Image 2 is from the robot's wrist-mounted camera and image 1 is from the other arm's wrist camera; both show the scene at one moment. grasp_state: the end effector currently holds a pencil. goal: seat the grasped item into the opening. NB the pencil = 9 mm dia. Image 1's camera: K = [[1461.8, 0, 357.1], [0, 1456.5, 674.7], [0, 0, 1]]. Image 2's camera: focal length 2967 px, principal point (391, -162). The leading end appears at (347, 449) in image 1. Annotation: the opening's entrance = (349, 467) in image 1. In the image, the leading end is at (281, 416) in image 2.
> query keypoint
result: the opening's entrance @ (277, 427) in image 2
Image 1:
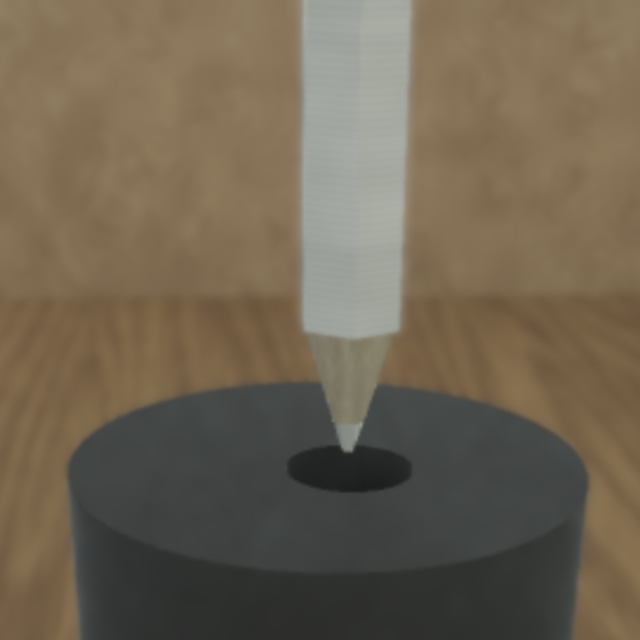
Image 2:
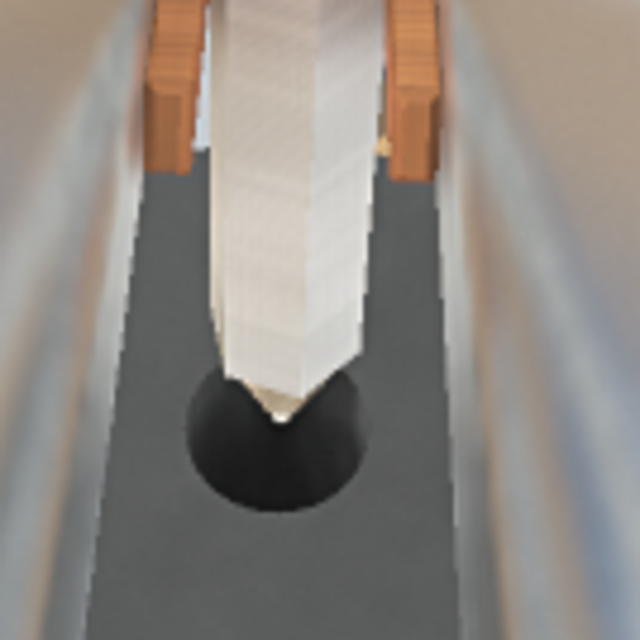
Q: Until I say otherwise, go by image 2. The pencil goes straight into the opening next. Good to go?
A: Yes. It's lined up and straight, so push it straight in.
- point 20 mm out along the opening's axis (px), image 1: (354, 234)
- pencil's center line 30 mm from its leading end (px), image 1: (354, 79)
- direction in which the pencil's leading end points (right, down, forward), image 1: [-0.02, 0.87, 0.49]
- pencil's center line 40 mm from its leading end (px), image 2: (295, 54)
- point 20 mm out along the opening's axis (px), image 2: (283, 266)
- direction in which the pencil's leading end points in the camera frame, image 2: [-0.05, 0.61, 0.79]
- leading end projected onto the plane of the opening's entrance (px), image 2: (281, 428)
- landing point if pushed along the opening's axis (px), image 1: (347, 468)
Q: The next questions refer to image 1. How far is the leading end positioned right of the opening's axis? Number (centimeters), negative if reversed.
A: -0.02
